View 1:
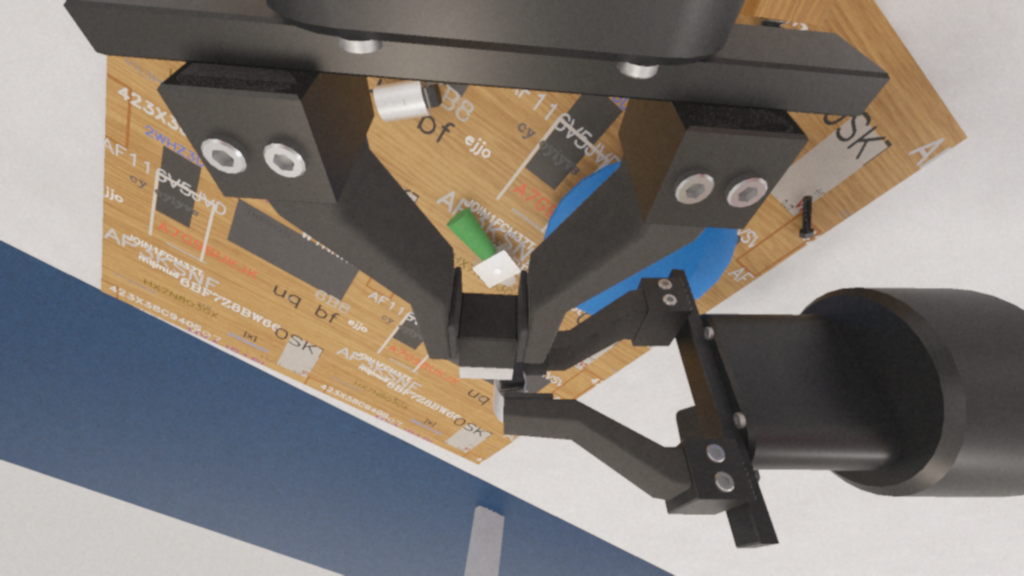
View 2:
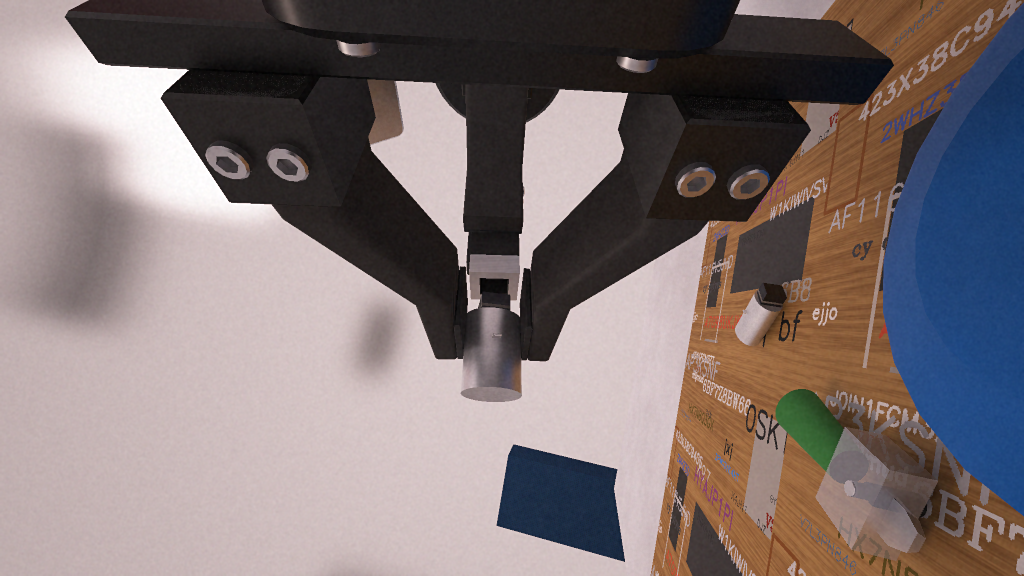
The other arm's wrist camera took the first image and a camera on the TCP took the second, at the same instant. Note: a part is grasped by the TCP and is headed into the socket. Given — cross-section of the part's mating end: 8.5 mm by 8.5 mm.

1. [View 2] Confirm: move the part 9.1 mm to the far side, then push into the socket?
Not yet. Twist the part 10° counterclockwise, as seen from its rear end. Then make that move, and slide it straight in.

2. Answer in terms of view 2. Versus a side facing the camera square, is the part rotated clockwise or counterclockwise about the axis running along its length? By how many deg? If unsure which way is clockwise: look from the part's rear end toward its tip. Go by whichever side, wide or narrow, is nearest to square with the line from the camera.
10° clockwise

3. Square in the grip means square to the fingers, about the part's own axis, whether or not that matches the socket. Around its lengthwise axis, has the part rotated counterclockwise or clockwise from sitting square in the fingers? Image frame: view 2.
clockwise
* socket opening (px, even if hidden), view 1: (486, 356)
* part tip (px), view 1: (511, 372)
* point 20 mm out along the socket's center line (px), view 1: (485, 382)
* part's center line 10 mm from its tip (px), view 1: (509, 384)
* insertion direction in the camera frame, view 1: [0.08, -0.60, -0.79]
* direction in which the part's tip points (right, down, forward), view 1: [0.08, -0.60, -0.79]
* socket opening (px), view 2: (494, 286)
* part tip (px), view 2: (493, 300)
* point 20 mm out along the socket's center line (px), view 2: (492, 339)
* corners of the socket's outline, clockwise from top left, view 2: (480, 278), (507, 279), (506, 294), (481, 293)
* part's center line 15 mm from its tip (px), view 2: (492, 344)
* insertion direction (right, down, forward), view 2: [0.00, -0.84, 0.55]
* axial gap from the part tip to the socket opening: 11.4 mm
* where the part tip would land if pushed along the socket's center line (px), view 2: (494, 270)
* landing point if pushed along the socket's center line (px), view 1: (514, 357)
